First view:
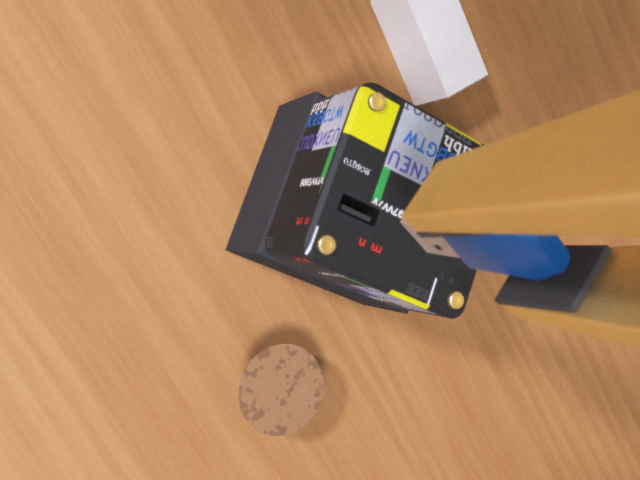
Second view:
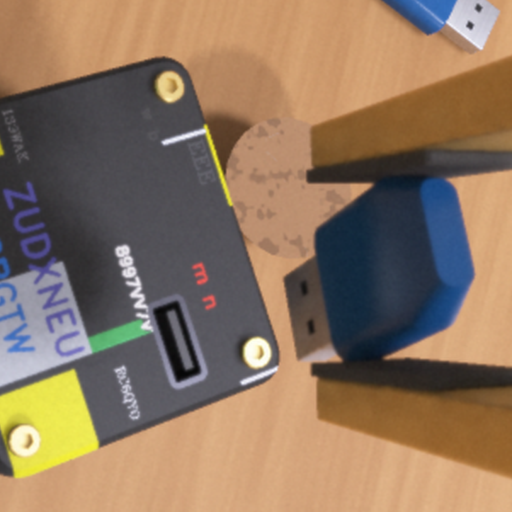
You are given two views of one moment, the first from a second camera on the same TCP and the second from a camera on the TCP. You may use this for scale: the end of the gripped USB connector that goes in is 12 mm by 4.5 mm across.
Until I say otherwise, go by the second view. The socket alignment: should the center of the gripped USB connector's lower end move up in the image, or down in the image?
Down
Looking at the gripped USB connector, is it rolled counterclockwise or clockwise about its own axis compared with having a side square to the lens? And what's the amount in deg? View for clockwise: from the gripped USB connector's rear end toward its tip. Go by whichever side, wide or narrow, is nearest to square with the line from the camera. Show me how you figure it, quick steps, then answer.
Across its tip, its midline runs from [296, 276] to [311, 361]
Square to the camera, that would run from [280, 280] to [327, 356]
So it's rolled about 25° clockwise
So: 25° clockwise
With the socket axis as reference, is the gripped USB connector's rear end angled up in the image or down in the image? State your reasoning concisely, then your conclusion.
Tip at [303, 318]
30 mm back along its center line: [421, 247]
If it were straight, that would be at [441, 300]
The difference has a component of 55.4 px up in the image
At about 8.92 px/mm, that's 55.4 / 8.92 = 6.2 mm
Its rear end leans asin(6.2 / 30) = 12° that way, so its tip points down in the image
So: Up
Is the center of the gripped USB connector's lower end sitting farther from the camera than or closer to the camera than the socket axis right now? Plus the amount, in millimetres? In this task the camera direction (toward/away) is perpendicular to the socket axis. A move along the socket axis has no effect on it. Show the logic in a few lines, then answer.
The second view: tip at [303, 318], socket at [177, 341]
The first view: tip at [418, 229], socket at [358, 210]
Let g be the gap along the axis, d the offset away from the second view's camera, and s the offset downward in the second view
s ≈ -1.1 mm
In the second view it looks 17.4 mm out along the axis: 0.41 g + 0.91 d + 0.01 s = 17.4
In the first view it looks 13.3 mm out along the axis: 0.5 g - 0.51 d - 0.71 s = 13.3
Solving: g = 30.5 mm, d = 5.4 mm
So: 5.4 mm farther
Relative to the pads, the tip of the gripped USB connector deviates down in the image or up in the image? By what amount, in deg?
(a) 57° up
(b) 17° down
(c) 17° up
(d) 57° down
b
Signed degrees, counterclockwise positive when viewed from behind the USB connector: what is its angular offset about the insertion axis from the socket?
-16
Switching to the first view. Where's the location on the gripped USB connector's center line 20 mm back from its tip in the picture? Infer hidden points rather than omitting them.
[488, 239]
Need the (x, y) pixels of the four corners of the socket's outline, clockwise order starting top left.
[342, 192], [380, 210], [374, 227], [336, 210]
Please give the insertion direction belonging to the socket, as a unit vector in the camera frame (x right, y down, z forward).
[-0.45, -0.02, 0.89]
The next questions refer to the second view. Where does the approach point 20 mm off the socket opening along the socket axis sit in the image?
[234, 334]
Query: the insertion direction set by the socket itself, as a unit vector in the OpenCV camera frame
[-0.34, 0.11, 0.93]
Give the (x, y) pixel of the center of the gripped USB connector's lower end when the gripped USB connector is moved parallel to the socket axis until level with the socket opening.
[206, 331]
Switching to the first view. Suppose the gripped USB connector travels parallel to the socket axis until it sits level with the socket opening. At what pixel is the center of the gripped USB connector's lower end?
[352, 228]
